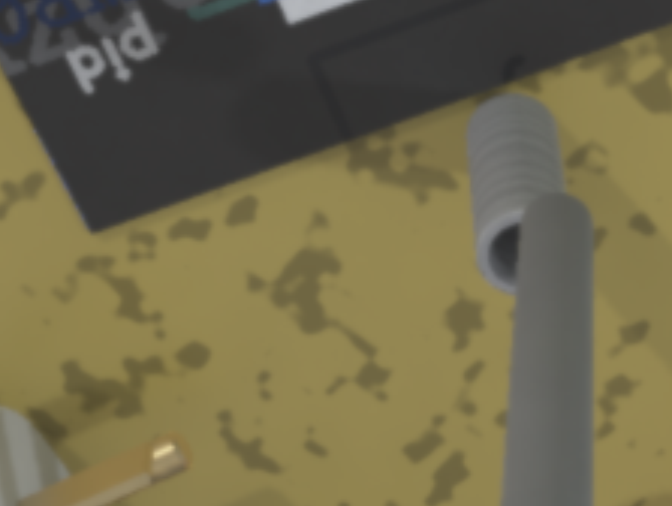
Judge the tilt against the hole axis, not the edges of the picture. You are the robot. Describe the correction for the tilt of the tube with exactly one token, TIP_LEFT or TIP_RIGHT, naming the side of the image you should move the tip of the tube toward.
TIP_LEFT
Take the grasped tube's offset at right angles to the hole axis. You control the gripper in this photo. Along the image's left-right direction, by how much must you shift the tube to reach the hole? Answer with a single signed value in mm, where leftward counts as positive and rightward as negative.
+3 mm
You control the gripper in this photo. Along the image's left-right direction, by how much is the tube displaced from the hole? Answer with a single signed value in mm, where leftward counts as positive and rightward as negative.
-3 mm
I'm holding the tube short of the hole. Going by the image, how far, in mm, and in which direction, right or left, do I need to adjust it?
3 mm, left
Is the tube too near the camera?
Yes
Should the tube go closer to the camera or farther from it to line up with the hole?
Farther
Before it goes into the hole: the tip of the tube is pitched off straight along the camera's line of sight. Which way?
Away from the lens
